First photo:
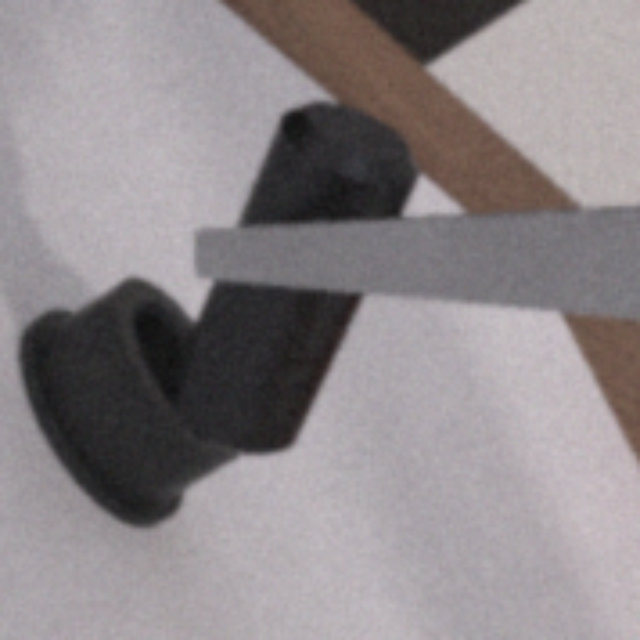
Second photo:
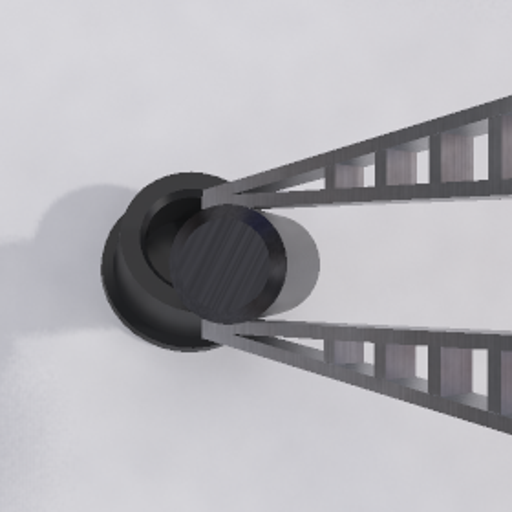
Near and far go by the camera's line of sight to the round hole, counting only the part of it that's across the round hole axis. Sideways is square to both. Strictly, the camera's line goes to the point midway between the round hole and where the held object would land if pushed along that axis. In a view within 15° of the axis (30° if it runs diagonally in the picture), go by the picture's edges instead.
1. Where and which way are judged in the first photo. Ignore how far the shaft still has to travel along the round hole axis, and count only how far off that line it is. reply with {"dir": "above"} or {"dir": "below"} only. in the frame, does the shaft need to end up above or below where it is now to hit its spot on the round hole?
{"dir": "above"}
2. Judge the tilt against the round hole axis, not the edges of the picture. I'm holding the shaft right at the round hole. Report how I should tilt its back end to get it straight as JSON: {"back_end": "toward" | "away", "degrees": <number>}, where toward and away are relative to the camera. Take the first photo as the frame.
{"back_end": "away", "degrees": 16}
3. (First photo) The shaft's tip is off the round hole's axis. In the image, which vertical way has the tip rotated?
Down
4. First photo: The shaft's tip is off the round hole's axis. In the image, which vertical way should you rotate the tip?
Up
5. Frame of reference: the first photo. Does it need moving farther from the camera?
Yes.
